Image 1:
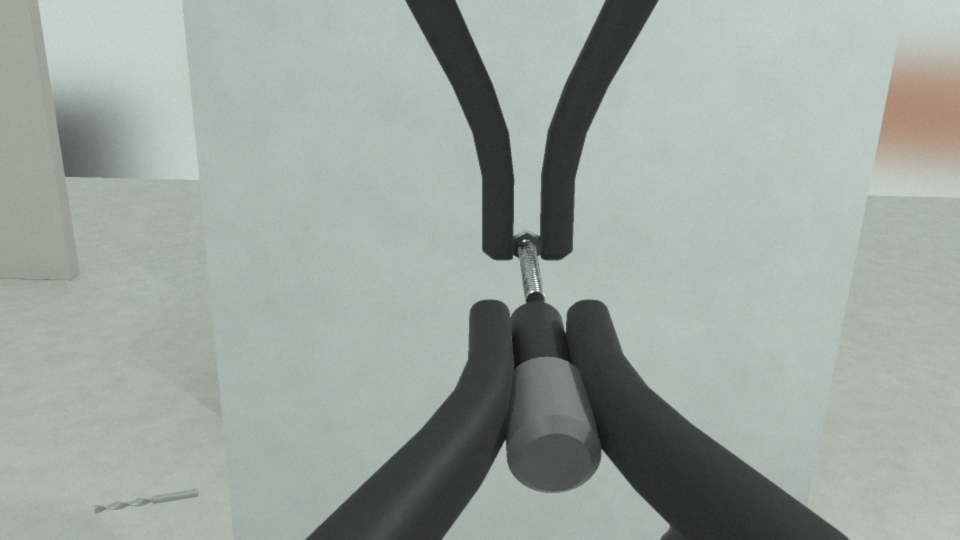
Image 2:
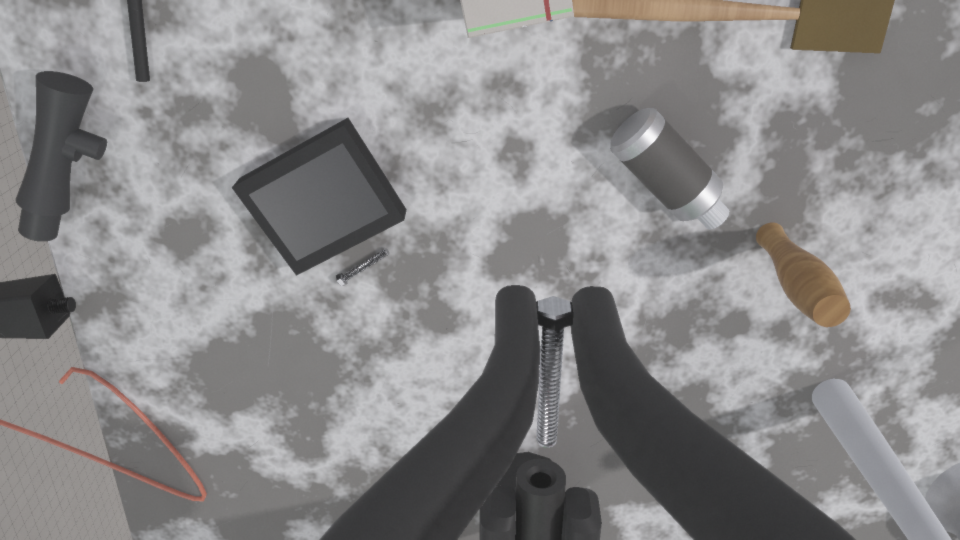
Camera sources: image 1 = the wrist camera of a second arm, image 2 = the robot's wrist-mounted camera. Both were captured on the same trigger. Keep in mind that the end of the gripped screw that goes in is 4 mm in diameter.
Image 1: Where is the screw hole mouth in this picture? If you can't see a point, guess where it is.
(535, 325)
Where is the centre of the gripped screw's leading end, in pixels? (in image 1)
(535, 300)
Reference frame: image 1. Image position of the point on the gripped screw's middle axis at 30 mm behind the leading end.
(526, 244)
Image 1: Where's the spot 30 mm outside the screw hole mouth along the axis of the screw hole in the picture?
(526, 261)
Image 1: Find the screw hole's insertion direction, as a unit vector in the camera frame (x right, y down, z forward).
[0.00, 0.40, -0.92]
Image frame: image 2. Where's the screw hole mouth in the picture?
(541, 476)
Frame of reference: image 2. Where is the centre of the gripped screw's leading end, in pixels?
(546, 440)
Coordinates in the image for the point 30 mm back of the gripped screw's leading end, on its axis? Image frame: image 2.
(554, 308)
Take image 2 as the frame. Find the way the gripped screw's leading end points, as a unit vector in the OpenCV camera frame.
[0.00, 0.86, 0.51]
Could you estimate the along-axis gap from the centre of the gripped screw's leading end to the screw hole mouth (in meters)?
0.0099 m
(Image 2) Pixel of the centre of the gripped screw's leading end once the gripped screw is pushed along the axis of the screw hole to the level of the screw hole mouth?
(544, 478)
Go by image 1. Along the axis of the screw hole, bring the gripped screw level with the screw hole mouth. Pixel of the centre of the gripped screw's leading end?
(538, 323)
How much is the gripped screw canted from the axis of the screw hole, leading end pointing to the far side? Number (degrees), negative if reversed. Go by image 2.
-0.6
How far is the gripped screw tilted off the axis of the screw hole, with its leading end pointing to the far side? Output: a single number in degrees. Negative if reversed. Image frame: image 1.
-0.6
